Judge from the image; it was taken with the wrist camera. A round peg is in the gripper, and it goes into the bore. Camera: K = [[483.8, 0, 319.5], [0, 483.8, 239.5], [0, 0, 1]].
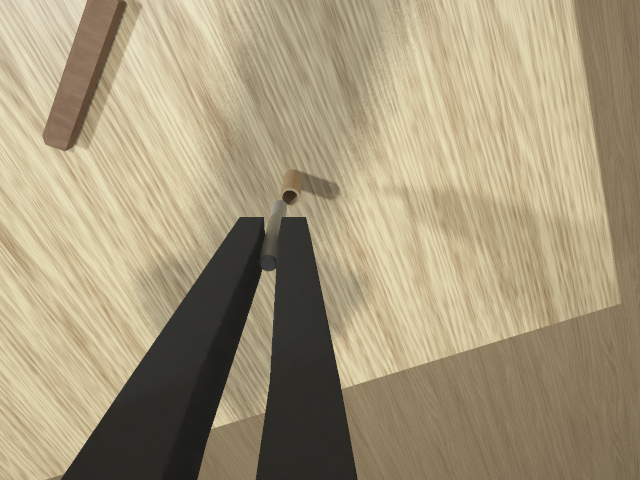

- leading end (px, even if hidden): (279, 206)
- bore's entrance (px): (290, 197)
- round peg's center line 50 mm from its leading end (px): (268, 260)
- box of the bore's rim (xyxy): [282, 190, 297, 204]
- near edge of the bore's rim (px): (291, 190)
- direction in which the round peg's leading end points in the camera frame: [0.00, -0.43, 0.90]
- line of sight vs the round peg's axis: 22°
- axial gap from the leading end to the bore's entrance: 45 mm
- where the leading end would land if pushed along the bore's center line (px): (286, 174)
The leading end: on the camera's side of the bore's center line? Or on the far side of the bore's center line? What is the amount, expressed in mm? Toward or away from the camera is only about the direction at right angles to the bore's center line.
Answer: camera's side, 12 mm
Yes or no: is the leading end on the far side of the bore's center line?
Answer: no
